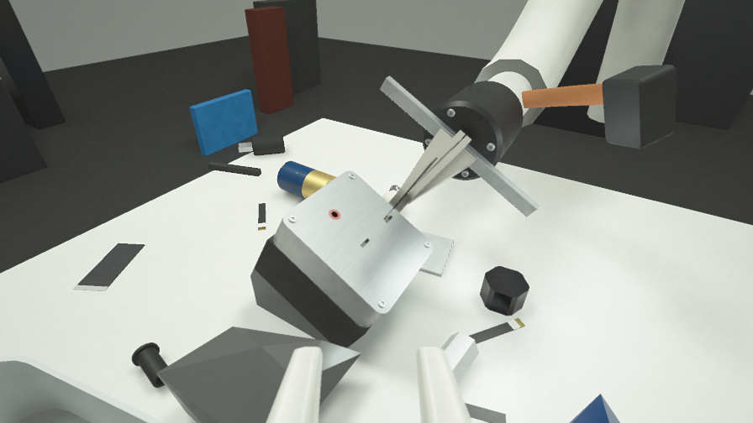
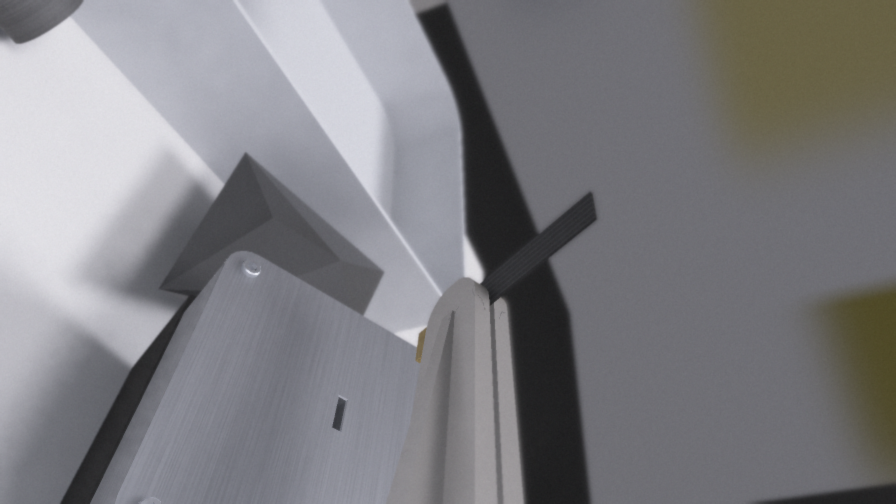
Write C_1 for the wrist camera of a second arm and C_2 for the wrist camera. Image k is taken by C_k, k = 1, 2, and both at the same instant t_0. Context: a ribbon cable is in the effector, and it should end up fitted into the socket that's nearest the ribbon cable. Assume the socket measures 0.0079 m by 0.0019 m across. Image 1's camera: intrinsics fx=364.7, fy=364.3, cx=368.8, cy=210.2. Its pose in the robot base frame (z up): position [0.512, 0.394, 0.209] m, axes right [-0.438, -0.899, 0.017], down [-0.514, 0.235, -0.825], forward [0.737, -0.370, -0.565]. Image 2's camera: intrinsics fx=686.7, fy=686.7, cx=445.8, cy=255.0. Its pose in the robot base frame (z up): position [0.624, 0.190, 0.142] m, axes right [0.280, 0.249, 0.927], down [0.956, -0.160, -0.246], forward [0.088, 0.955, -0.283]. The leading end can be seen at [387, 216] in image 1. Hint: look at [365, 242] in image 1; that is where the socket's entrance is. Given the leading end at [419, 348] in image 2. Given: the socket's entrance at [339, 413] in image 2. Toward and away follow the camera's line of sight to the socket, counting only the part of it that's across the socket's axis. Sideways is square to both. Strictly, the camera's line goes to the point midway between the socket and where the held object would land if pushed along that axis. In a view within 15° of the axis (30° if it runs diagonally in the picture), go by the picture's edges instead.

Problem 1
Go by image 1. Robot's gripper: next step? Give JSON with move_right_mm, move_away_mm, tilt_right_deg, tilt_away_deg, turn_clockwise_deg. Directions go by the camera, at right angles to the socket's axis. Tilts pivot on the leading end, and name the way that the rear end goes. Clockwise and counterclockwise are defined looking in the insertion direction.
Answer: {"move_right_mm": 0.0, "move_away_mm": 0.0, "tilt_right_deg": 0, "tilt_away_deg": 0, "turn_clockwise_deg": 0}

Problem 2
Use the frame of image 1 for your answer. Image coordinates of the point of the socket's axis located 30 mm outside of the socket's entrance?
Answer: [388, 214]

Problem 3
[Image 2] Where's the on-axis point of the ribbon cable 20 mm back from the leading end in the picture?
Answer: [487, 292]

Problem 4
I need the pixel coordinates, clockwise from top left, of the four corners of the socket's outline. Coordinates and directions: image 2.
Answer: [339, 396], [346, 400], [340, 430], [332, 426]

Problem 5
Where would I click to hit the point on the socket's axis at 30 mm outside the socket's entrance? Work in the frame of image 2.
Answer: [424, 343]

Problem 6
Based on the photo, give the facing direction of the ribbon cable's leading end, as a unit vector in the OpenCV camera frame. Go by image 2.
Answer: [-0.63, 0.57, 0.53]

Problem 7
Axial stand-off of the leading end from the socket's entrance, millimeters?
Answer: 28.2 mm

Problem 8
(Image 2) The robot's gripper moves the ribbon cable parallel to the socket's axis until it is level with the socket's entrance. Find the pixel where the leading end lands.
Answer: [339, 413]

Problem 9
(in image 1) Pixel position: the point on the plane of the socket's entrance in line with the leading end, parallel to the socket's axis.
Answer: [365, 242]
